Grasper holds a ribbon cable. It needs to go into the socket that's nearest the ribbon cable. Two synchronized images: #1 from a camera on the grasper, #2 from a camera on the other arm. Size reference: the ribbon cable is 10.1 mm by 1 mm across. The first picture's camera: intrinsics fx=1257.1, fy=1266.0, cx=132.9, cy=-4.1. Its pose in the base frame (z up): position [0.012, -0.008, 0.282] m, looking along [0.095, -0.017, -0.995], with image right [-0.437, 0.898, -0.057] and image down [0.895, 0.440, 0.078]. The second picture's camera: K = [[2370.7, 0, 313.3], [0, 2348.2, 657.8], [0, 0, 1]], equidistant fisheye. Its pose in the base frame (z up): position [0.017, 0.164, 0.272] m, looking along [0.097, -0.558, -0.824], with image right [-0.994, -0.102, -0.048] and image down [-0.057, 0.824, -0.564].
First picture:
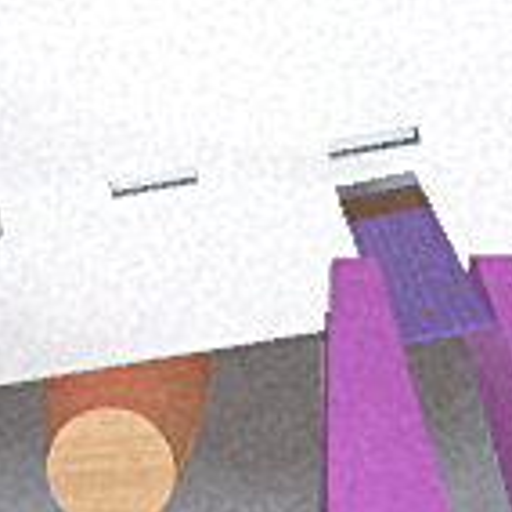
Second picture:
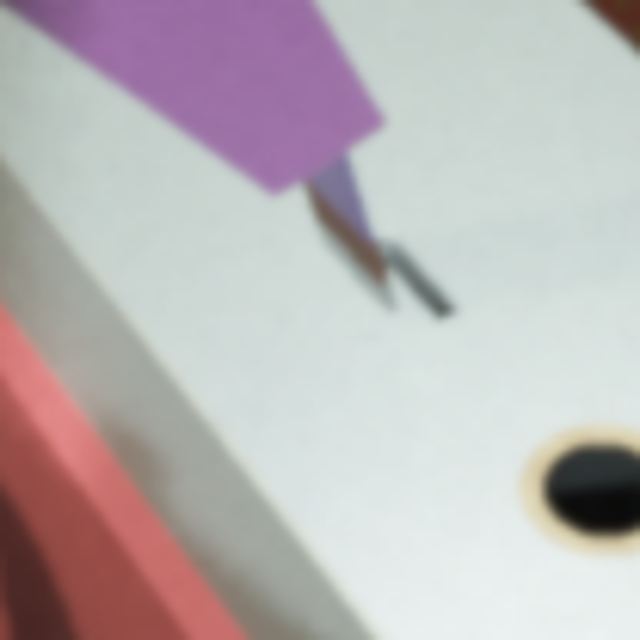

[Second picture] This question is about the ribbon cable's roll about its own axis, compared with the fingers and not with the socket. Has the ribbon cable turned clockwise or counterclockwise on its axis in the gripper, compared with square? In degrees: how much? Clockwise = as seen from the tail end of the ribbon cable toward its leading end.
Counterclockwise, 12°
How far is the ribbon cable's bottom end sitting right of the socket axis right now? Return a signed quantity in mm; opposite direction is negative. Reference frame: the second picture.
-4
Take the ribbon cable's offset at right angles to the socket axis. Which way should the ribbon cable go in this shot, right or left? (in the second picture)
It should go right.
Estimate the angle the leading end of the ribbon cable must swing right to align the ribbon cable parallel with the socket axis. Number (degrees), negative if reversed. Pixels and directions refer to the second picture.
-9
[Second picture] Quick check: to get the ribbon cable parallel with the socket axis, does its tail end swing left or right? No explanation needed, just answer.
Right
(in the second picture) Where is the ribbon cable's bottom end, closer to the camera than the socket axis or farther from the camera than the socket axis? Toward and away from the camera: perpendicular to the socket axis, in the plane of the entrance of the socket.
Closer
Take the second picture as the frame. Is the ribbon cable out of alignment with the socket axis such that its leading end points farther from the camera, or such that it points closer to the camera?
Farther
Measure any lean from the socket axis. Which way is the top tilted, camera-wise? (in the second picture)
Toward the camera.
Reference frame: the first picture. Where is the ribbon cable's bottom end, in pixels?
[374, 181]
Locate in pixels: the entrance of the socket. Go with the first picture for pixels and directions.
[374, 142]
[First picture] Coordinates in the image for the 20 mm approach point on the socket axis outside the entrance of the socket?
[398, 178]
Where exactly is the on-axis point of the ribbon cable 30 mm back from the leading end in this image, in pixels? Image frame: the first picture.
[427, 302]
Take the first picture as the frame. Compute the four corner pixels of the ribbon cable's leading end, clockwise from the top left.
[333, 186], [413, 169], [415, 176], [335, 193]
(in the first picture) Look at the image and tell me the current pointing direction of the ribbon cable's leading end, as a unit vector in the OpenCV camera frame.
[0.01, -0.26, 0.96]
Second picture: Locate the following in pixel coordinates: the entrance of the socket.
[412, 274]
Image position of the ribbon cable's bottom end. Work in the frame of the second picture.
[361, 277]
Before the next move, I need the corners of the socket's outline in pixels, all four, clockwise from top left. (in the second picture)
[367, 241], [387, 232], [458, 309], [437, 319]
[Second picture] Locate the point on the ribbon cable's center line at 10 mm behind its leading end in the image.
[337, 205]
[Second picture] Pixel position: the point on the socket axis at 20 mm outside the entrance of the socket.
[407, 103]
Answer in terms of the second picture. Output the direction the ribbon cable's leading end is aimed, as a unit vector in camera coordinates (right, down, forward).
[0.21, 0.46, 0.87]
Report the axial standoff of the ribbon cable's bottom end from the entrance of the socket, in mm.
1 mm
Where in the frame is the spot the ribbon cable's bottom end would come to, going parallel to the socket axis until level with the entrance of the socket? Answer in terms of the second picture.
[361, 288]
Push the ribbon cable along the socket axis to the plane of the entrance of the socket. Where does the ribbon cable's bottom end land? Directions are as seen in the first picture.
[372, 178]
